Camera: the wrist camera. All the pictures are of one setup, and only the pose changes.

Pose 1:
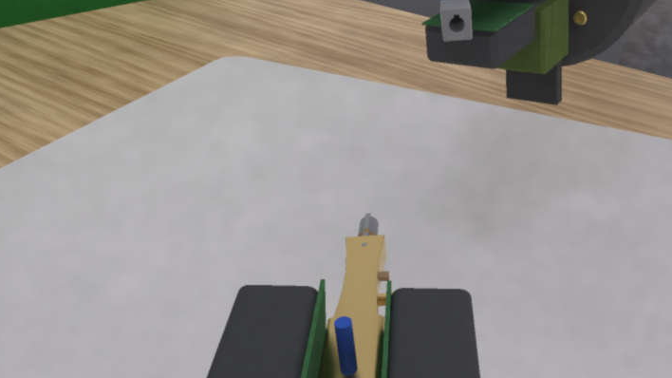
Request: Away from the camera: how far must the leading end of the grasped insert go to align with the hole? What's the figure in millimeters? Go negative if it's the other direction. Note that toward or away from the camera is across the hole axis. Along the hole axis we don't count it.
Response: -21.7
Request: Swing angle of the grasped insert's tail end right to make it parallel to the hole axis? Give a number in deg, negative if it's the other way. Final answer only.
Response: 0
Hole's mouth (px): (456, 24)

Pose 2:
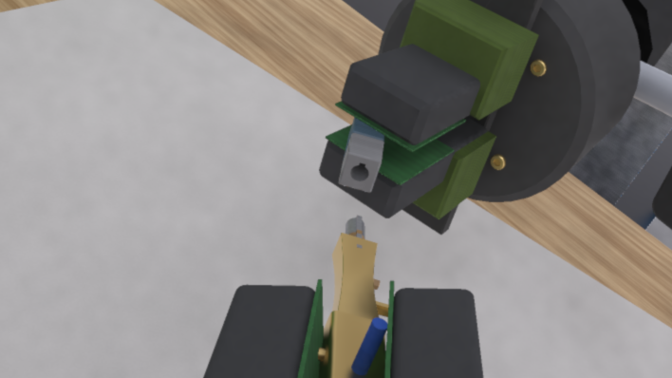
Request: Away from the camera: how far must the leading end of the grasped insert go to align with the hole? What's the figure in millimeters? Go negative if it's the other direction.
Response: 3.1
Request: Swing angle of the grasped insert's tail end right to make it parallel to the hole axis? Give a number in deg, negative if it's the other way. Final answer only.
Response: -4
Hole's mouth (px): (359, 173)

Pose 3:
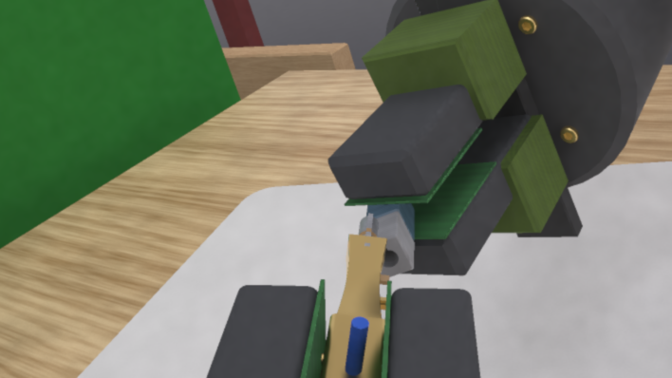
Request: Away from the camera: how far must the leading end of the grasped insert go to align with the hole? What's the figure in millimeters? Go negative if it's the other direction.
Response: 9.3
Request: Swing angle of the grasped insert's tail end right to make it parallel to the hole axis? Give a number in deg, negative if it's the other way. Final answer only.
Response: 0
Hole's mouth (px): (388, 258)

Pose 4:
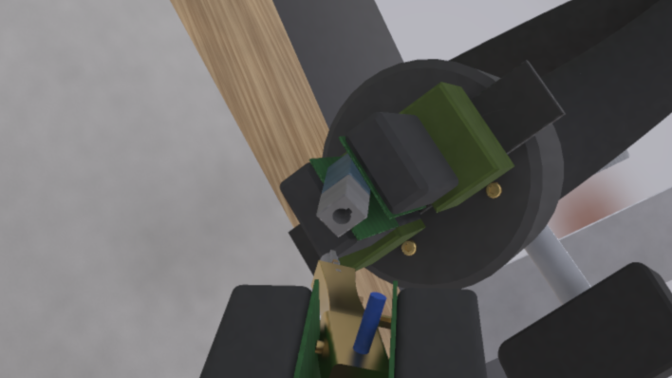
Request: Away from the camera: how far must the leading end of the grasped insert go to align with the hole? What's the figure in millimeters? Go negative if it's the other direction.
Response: 2.9
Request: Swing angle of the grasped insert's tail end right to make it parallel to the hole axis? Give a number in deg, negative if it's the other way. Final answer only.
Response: -9
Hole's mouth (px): (341, 216)

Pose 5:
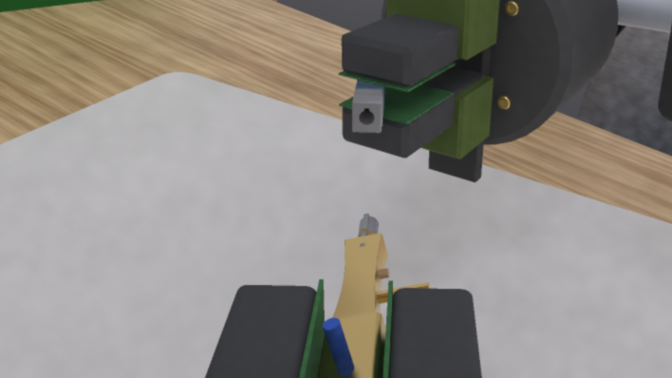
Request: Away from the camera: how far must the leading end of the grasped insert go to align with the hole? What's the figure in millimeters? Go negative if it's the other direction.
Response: 2.6
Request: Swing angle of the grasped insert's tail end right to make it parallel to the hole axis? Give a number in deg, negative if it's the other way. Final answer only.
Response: 0
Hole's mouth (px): (366, 117)

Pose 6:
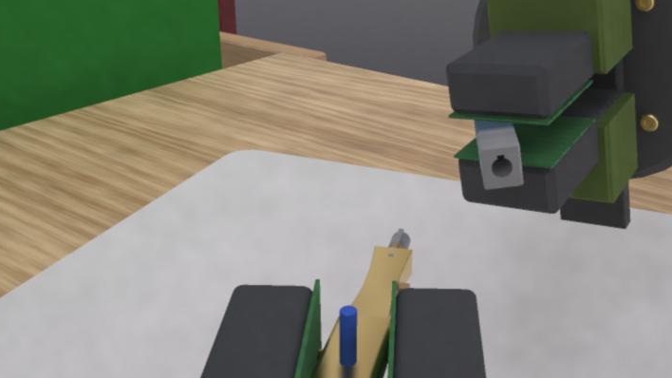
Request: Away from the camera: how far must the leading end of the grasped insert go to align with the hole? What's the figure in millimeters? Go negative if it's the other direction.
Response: -11.4
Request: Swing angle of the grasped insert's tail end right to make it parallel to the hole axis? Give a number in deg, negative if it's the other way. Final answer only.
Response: 8
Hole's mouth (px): (502, 167)

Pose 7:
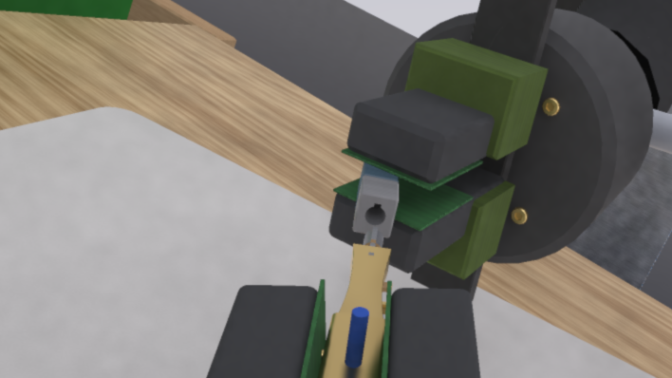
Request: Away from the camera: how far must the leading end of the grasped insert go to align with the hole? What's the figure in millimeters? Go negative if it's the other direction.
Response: -1.8
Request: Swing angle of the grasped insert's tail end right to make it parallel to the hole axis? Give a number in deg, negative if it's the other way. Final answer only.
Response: 3
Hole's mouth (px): (375, 215)

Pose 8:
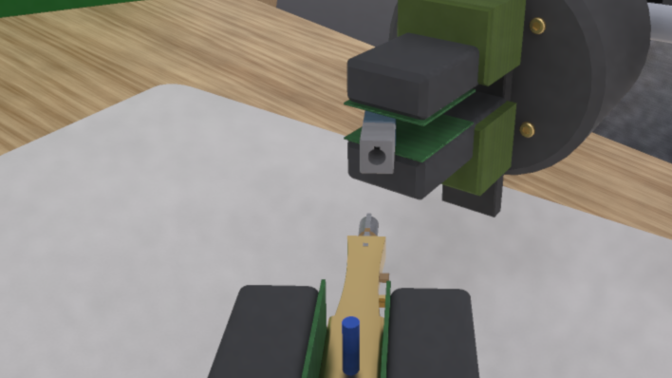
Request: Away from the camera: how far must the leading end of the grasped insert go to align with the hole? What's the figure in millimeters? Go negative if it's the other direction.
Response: 0.0
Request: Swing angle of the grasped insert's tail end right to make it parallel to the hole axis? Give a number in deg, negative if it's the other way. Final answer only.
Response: 0
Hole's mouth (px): (376, 157)
